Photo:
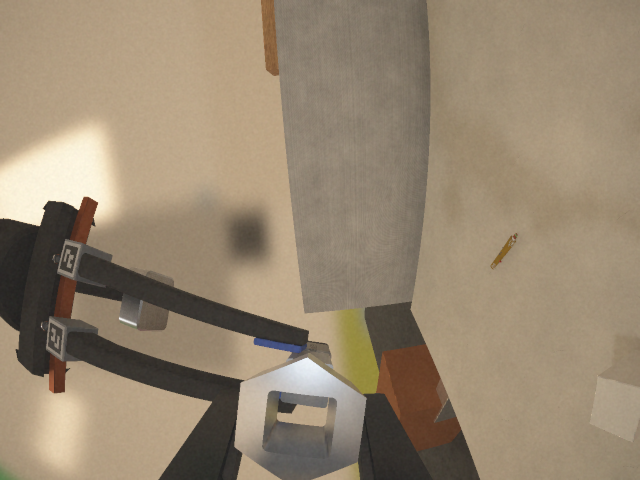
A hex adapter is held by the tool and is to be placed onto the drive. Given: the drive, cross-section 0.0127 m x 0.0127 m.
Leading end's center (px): (303, 401)
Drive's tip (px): (306, 383)
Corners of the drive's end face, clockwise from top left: (286, 357), (333, 364), (326, 408), (280, 401)
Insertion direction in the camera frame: [-0.01, 0.27, 0.96]
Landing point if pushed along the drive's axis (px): (303, 400)

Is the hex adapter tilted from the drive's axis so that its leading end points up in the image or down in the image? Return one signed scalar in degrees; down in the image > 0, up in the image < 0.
4

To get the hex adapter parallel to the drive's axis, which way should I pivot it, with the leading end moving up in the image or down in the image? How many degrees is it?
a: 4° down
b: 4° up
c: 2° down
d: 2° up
b

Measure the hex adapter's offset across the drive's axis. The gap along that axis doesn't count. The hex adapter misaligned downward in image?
Yes

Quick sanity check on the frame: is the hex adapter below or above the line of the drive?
Below

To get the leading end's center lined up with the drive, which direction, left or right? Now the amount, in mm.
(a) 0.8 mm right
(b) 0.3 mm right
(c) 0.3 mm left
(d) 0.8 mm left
a

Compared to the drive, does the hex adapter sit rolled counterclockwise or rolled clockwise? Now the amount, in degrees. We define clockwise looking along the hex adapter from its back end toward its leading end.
Counterclockwise, 2°
